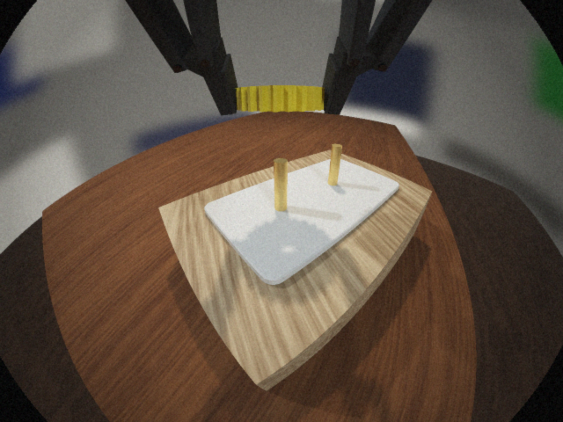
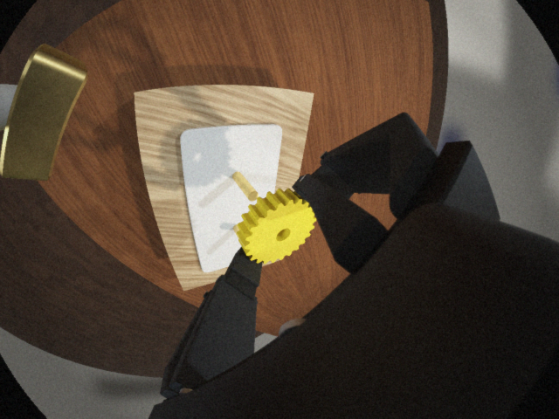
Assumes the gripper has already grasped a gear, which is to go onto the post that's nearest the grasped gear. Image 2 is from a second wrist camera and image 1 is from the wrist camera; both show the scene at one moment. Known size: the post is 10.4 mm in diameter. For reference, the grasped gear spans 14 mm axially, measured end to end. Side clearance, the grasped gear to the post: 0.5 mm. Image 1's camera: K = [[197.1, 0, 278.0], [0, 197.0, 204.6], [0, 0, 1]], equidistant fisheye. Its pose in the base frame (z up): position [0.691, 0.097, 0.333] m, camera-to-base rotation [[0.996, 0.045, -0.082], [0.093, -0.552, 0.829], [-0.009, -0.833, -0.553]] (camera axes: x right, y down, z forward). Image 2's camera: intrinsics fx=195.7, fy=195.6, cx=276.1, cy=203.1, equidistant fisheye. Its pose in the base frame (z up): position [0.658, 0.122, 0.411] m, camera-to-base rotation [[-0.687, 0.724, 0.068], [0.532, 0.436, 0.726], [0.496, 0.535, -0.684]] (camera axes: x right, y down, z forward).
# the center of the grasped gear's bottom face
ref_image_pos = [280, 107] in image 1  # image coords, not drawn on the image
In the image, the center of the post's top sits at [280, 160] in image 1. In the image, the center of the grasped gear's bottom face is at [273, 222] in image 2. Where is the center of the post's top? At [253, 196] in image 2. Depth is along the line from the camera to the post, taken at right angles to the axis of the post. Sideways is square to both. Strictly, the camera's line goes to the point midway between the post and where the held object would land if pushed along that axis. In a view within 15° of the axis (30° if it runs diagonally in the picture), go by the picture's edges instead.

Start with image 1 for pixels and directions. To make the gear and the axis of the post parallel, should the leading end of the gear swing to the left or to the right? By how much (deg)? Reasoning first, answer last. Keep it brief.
Leading end at [280, 107]
10 mm back along its center line: [280, 92]
If it were straight, that would be at [280, 92]
The difference has a component of 0.0 px to the right
At about 1.57 px/mm, that's 0.0 / 1.57 = 0.0 mm
Its rear end leans asin(0.0 / 10) = 0° that way
Final answer: 0°
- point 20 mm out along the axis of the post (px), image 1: [280, 134]
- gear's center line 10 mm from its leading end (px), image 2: [280, 231]
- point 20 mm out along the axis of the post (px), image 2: [263, 209]
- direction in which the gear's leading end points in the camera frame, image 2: [-0.50, -0.53, 0.68]
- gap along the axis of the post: 39.4 mm
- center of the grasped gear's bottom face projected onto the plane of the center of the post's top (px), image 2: [251, 194]
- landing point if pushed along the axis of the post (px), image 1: [280, 162]
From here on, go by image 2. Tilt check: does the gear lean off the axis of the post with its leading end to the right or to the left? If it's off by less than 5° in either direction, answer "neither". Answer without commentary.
neither
